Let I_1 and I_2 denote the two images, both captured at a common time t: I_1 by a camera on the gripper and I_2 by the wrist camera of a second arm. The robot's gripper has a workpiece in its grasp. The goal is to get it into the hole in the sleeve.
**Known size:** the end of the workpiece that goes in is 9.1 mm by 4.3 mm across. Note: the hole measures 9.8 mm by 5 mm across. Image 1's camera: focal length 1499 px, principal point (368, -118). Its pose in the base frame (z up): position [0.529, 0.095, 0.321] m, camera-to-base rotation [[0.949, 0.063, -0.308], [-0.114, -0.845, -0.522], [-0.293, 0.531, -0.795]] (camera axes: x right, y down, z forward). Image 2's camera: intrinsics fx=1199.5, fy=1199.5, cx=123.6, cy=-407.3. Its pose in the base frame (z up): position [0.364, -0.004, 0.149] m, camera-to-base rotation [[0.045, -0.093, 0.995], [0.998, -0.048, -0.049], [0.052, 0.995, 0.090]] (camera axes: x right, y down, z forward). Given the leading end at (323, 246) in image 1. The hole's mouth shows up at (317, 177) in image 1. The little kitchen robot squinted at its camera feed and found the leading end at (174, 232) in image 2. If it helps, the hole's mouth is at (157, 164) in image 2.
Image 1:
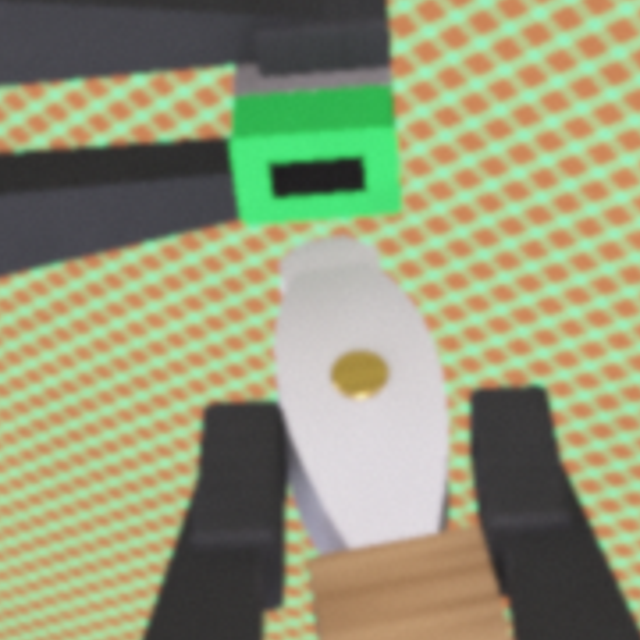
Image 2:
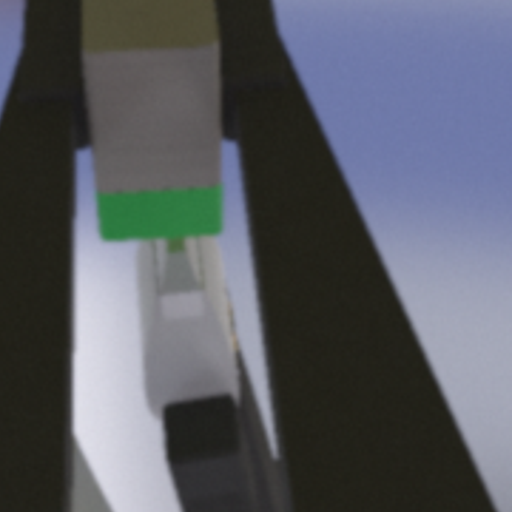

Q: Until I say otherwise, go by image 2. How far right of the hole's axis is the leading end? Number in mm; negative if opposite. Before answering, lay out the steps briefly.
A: Leading end at (174, 232), hole at (157, 164)
Gap along the axis ≈ 10.9 mm
Pushed straight in, it lands at (170, 159)
Its miss has a component of 13.5 px right
Scale that way ≈ 9.87 px/mm
Offset = 13.5 / 9.87 = 1.4 mm
Answer: 1.4

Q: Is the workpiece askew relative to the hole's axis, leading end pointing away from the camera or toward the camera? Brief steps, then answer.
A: Leading end at (174, 232)
30 mm back along its center line: (190, 370)
If it were straight, that would be at (183, 409)
The difference has a component of 37.3 px away from the camera
At about 8.72 px/mm, that's 37.3 / 8.72 = 4.3 mm
Its tail end leans asin(4.3 / 30) = 8° that way, so its leading end points toward the camera
Answer: toward

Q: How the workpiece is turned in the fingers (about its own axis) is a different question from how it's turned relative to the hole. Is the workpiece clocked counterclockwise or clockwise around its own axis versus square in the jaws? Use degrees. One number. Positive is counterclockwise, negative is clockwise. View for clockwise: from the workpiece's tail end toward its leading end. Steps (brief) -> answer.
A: Across its leading end, its midline runs from (165, 233) to (183, 231)
Square in the fingers, that would run from (165, 233) to (183, 231)
So it's rolled about 0°
Answer: 0

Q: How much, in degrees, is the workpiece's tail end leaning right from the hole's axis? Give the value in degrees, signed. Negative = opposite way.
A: 2

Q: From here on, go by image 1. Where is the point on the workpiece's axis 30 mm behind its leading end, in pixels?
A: (383, 513)

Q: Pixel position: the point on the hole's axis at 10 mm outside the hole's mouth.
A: (319, 250)

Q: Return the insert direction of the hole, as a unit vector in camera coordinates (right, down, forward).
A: [-0.04, -0.53, 0.85]

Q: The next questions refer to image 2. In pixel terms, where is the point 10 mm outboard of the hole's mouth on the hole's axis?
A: (161, 231)

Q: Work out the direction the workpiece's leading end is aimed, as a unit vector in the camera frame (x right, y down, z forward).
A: [-0.09, -0.84, -0.54]

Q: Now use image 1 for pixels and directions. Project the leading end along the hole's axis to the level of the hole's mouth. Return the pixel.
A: (321, 167)

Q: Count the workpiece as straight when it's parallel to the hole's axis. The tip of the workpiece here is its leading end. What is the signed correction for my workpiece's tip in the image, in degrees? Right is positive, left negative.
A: 8°
